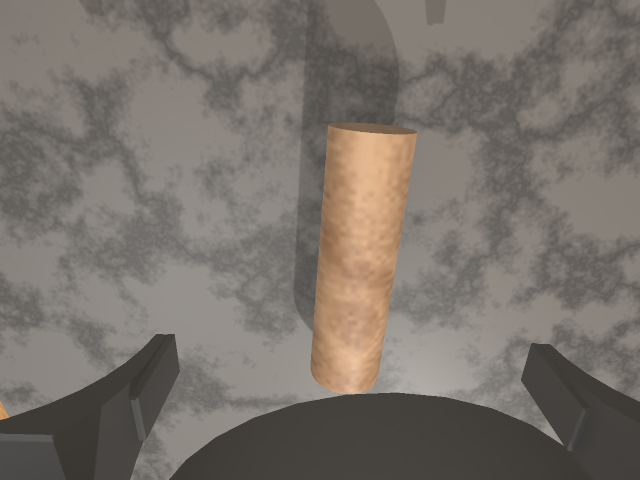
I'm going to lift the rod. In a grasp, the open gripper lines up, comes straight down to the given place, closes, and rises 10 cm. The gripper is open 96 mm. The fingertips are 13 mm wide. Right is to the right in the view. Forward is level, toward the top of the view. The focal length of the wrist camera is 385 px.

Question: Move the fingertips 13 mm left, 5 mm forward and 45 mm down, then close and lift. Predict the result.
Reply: It's held firmly, and lifts cleanly.

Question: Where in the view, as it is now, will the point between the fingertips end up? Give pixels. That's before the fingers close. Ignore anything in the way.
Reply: (309, 268)

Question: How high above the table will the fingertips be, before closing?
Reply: 17 mm

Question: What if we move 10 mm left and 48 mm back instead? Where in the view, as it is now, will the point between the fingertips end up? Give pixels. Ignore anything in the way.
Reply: (316, 476)

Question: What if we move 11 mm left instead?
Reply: (312, 356)

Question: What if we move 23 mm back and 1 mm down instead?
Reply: (349, 418)

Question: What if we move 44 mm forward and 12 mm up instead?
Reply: (362, 222)
